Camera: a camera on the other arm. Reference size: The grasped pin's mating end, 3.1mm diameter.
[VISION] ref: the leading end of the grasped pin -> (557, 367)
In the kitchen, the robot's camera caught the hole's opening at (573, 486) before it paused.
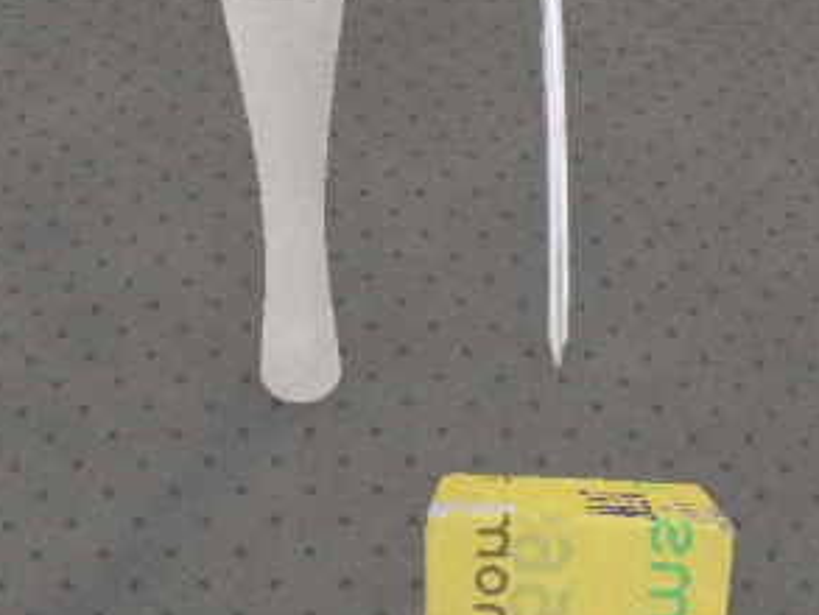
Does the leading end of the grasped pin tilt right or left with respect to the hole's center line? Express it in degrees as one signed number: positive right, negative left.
0

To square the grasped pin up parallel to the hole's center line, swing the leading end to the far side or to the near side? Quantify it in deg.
Far side, 3°

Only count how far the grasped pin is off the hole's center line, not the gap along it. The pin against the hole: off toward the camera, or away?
away

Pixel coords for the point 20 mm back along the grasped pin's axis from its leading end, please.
(557, 220)

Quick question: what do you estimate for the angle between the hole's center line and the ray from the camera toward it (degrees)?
80°

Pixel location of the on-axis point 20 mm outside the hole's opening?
(577, 334)

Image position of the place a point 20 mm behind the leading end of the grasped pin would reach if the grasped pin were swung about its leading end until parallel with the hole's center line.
(557, 219)
